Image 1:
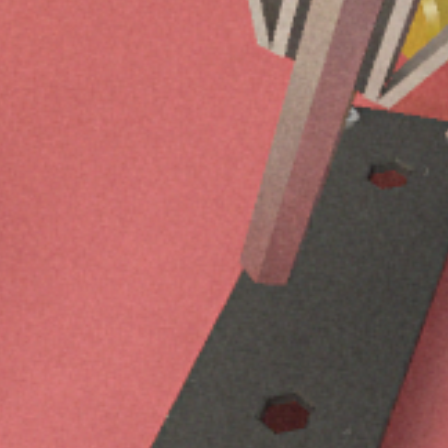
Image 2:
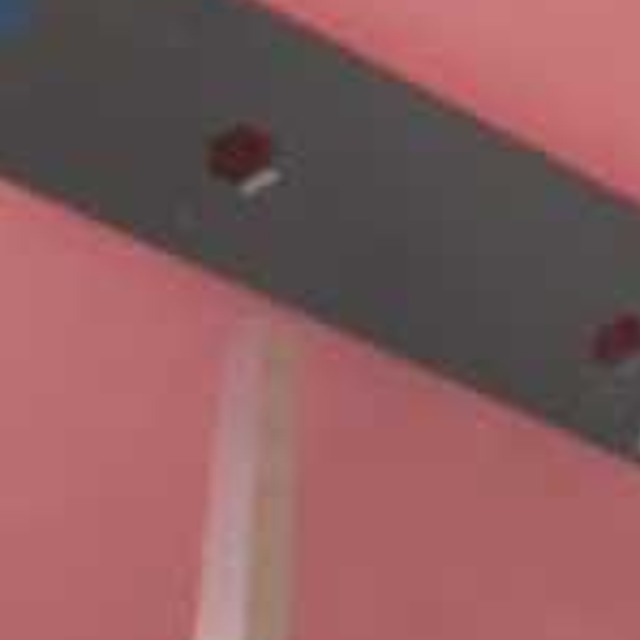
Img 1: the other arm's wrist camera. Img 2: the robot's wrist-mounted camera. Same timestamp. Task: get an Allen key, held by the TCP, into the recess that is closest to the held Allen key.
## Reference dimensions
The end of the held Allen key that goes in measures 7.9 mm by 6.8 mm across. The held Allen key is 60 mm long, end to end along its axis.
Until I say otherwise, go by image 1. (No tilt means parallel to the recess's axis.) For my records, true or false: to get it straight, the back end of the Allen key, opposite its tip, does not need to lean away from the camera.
False

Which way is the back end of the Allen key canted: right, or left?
It's canted right.

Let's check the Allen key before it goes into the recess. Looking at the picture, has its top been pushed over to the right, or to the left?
Right
